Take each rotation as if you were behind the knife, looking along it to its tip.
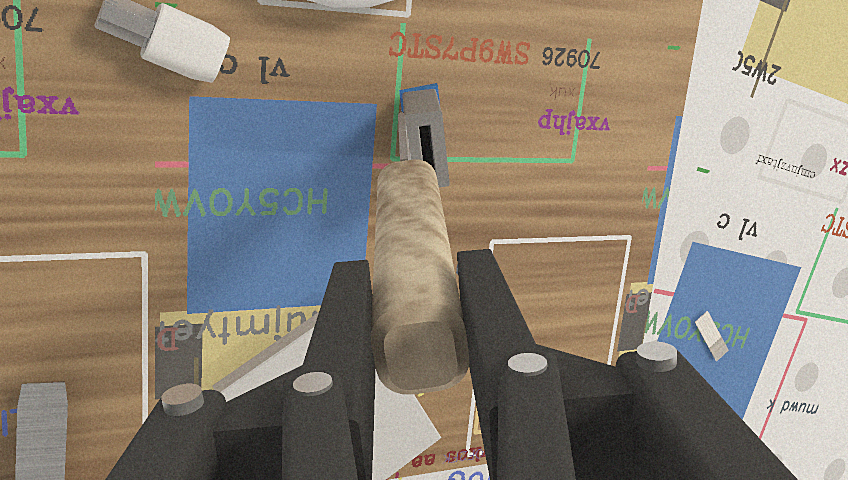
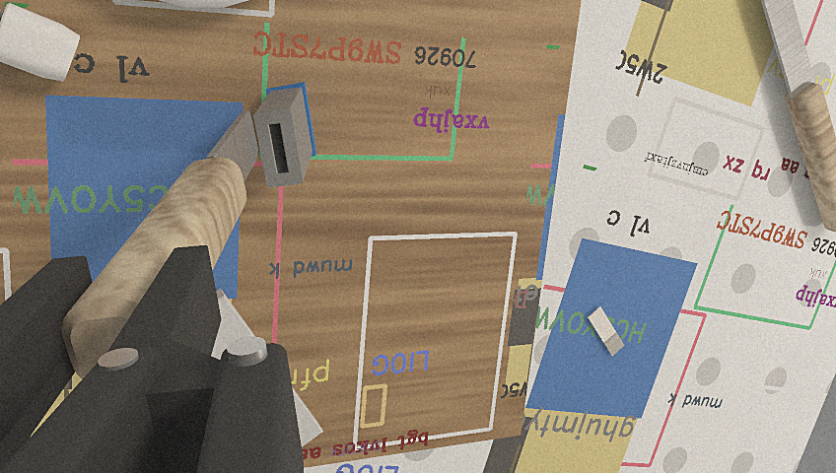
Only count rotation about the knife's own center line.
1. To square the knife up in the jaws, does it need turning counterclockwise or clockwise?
clockwise
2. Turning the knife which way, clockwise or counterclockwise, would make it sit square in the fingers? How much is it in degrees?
clockwise, 4°
